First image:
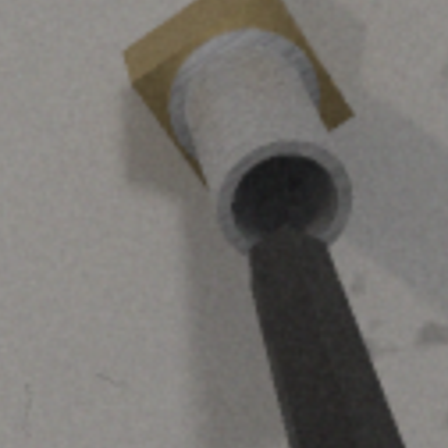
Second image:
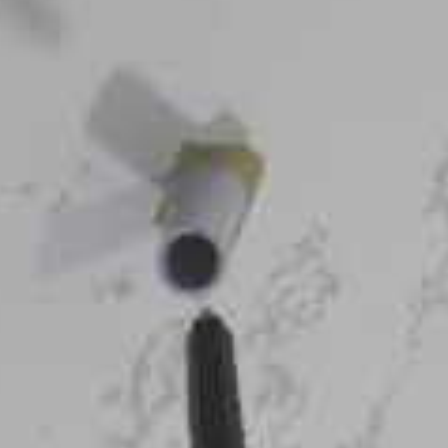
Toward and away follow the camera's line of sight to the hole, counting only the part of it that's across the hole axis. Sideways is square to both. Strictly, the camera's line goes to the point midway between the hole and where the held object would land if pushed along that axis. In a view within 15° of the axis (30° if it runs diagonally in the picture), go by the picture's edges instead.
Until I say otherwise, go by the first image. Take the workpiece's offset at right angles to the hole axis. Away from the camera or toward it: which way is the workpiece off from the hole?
toward
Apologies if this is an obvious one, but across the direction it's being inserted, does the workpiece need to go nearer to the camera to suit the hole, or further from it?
further
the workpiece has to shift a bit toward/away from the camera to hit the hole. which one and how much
away, 4.6 mm
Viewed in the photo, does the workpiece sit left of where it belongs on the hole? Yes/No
Yes
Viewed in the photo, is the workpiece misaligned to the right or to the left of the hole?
Left
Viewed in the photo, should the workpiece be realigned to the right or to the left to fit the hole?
Right
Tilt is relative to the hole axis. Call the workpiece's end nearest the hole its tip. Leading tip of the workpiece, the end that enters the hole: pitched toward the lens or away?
Away
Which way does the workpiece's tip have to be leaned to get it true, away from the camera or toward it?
Toward
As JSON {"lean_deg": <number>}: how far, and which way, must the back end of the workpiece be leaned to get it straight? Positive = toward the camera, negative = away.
{"lean_deg": -8}
